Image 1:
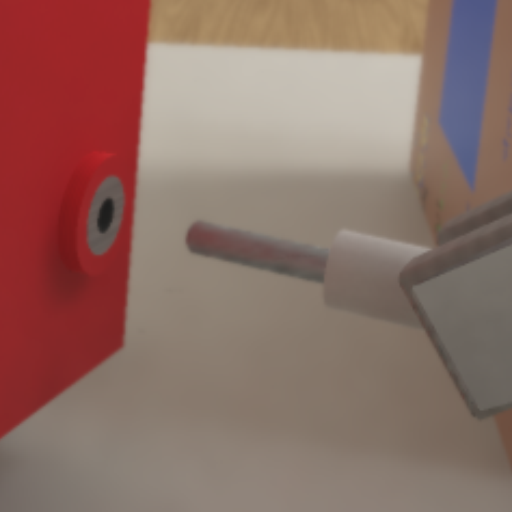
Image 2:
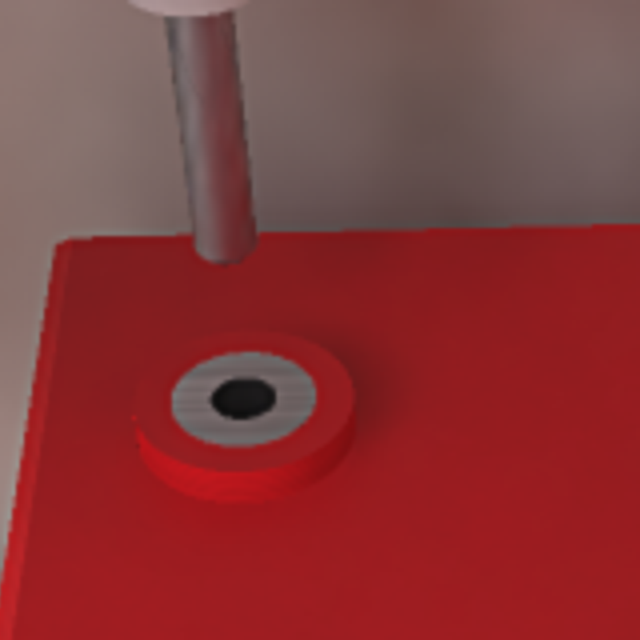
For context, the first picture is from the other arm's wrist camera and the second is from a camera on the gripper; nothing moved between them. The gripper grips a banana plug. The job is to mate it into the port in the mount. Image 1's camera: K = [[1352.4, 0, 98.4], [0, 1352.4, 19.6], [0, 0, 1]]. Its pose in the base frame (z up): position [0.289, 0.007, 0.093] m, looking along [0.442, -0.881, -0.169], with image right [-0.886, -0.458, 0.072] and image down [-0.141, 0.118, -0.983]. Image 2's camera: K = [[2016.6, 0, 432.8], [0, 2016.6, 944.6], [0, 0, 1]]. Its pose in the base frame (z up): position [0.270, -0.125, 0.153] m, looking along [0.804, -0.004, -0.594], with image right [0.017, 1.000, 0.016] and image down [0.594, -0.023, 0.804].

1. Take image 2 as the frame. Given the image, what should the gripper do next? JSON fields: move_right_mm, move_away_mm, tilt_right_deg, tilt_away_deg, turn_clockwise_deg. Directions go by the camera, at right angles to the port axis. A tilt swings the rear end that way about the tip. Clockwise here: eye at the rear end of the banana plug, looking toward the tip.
{"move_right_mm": 0.0, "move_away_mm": -0.1, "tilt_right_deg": 0, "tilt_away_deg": 0, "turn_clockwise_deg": 0}

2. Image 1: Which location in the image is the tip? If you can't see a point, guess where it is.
(190, 235)

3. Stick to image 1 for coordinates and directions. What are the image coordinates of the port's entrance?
(105, 215)

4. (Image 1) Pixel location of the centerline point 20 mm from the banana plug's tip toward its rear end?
(352, 272)

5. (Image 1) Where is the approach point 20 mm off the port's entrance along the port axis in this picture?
(257, 250)

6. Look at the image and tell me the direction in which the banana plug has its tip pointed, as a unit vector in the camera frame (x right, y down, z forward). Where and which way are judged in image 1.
[-0.89, -0.14, 0.44]

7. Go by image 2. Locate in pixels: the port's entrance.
(243, 398)

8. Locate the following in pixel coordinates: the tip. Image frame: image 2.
(227, 251)

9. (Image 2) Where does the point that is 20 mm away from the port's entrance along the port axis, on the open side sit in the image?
(213, 129)

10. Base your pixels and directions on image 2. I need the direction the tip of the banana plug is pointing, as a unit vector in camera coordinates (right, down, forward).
[0.02, 0.59, 0.80]

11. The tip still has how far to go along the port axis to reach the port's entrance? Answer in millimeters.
11.5 mm

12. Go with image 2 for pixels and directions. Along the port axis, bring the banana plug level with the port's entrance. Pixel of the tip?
(243, 398)

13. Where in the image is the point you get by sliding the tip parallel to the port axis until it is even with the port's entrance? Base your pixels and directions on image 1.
(105, 216)

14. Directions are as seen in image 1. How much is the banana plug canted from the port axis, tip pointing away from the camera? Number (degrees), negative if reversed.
0
